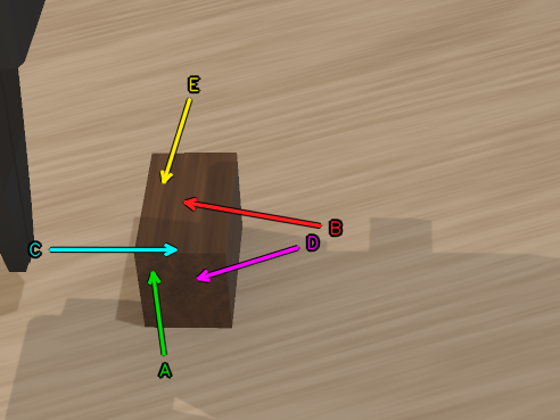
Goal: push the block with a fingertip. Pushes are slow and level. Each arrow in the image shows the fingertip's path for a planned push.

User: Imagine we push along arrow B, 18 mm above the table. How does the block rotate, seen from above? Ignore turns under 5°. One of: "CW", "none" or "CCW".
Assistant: CCW

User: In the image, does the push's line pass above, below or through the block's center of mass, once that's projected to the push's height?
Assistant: Above it

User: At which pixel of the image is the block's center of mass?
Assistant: [191, 239]

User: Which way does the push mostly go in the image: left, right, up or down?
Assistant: left

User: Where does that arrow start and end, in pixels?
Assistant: From [319, 225] to [185, 202]
